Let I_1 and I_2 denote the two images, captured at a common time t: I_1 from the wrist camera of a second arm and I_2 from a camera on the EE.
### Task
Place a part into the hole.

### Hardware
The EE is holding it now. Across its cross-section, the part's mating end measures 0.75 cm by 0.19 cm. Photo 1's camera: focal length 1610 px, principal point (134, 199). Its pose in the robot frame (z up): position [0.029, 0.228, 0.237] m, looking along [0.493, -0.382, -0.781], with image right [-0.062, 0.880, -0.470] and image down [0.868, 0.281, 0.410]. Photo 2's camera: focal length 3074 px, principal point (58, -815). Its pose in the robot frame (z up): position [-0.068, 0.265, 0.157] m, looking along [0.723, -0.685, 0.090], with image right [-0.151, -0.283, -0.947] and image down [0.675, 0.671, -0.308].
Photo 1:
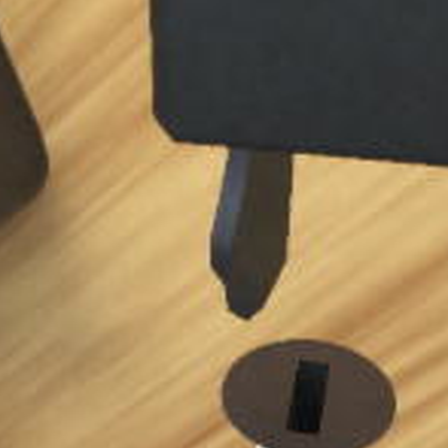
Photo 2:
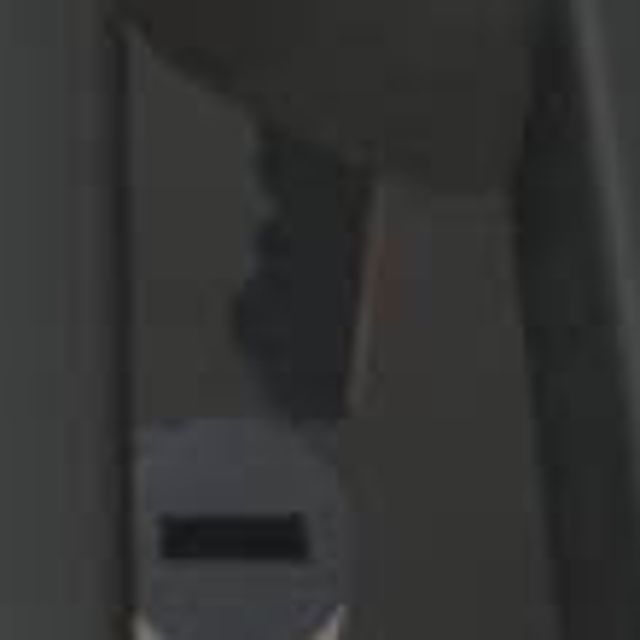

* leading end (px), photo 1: (246, 309)
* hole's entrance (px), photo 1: (308, 397)
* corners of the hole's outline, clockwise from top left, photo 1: (298, 360), (330, 364), (318, 435), (285, 431)
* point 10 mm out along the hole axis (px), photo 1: (316, 298)
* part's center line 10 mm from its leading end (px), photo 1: (251, 208)
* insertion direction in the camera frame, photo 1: [0.00, 0.80, 0.59]
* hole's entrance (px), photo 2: (233, 539)
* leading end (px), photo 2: (288, 397)
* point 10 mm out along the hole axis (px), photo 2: (245, 463)
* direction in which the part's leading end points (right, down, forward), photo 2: [0.02, 0.71, 0.71]
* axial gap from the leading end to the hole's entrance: 5.5 mm
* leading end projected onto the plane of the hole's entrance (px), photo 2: (281, 439)
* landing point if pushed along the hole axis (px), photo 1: (243, 362)
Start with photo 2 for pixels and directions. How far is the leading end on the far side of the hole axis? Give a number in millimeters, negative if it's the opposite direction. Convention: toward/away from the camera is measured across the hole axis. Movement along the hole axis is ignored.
6.0
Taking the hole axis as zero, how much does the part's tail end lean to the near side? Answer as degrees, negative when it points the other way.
0.7
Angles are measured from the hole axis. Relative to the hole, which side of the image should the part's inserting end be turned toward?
Left
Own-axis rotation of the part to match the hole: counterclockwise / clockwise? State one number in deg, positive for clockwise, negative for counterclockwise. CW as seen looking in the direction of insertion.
-28.5
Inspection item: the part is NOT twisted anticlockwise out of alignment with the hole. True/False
True
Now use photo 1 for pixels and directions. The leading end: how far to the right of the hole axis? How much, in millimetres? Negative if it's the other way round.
-5.2
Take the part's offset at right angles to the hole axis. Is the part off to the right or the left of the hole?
It's off to the left.
